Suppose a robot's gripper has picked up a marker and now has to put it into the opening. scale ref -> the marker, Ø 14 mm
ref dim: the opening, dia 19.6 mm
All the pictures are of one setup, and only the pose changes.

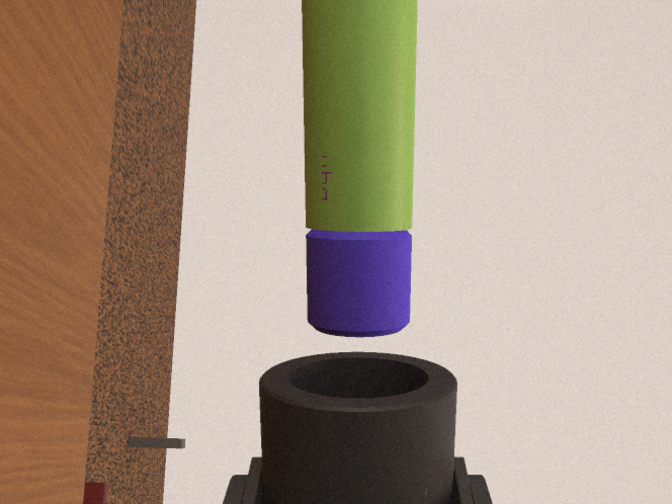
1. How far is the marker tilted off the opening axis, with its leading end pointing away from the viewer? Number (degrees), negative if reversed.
0.0
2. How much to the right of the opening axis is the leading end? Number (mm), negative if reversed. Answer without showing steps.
0.0
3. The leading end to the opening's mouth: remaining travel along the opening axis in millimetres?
6.9 mm

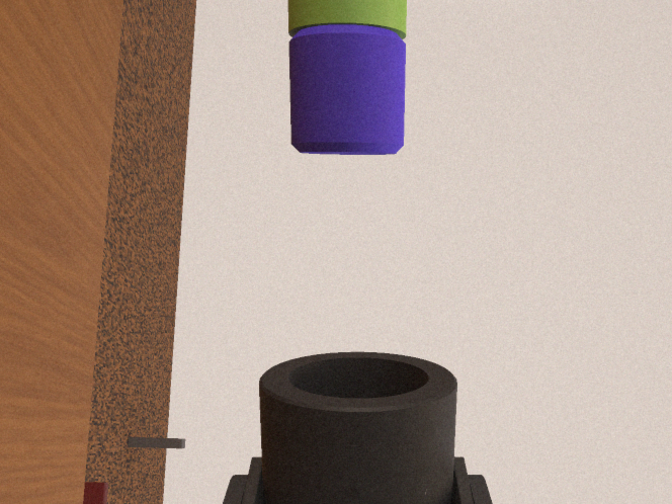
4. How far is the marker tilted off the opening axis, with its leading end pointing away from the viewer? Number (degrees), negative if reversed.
0.1
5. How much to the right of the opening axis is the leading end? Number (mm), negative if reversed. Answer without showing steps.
-1.5
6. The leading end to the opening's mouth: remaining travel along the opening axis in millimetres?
29.5 mm

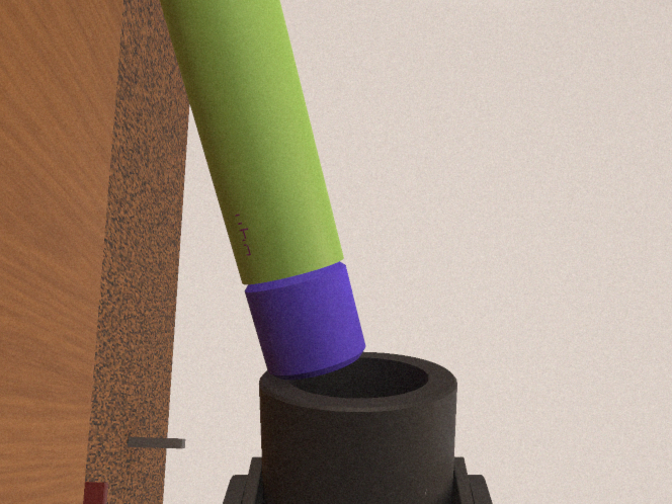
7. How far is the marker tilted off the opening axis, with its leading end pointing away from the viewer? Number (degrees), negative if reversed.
-1.0
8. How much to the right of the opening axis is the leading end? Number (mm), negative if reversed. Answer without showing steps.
-5.5
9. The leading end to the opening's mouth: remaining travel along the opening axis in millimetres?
1.6 mm

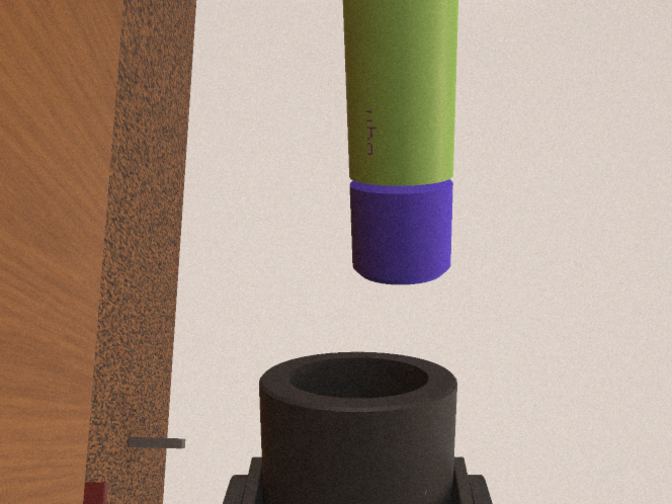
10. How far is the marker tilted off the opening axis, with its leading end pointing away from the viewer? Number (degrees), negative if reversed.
10.3
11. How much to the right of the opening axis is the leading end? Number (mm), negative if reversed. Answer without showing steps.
5.9
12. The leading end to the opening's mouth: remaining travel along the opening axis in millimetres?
13.8 mm

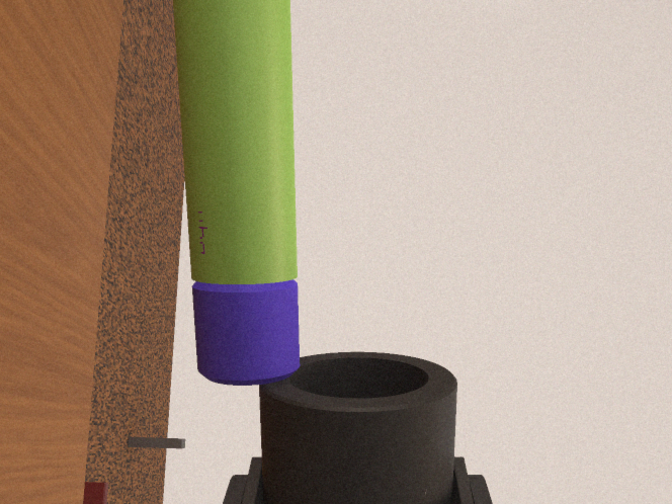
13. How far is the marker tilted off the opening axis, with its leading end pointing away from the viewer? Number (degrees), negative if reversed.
-0.8
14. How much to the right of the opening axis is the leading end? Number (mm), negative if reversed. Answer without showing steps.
-15.1
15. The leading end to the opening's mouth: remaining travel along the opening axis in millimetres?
0.2 mm
